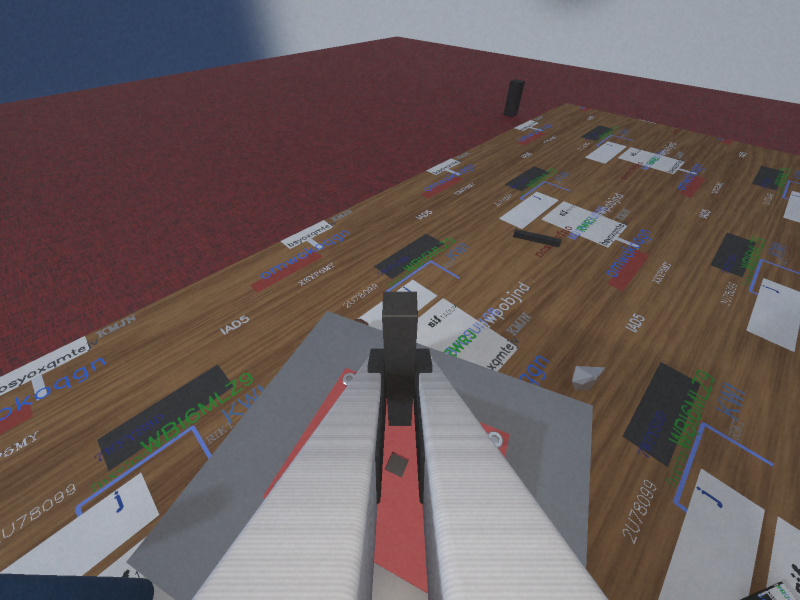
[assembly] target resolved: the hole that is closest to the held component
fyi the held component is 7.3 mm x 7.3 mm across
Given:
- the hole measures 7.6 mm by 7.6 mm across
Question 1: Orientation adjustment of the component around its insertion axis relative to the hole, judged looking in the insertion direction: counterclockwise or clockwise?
clockwise

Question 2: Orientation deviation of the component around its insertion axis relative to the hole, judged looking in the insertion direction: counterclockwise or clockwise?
counterclockwise

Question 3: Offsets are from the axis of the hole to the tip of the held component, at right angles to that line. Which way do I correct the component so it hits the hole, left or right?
left

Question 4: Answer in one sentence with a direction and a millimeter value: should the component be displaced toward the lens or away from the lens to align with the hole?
It should be displaced 4 mm toward the lens.
